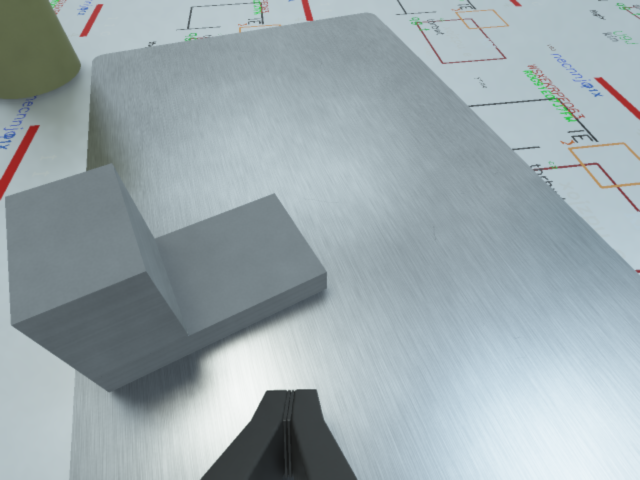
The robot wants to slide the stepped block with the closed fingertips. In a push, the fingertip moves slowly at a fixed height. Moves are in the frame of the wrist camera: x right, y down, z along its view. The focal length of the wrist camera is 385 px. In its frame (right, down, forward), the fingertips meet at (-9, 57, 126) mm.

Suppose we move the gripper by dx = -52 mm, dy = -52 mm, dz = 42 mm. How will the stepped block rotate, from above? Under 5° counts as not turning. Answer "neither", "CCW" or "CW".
CCW

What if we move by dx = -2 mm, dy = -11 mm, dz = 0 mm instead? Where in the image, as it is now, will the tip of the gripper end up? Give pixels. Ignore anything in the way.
(285, 381)

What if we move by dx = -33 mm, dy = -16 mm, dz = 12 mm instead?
(201, 353)
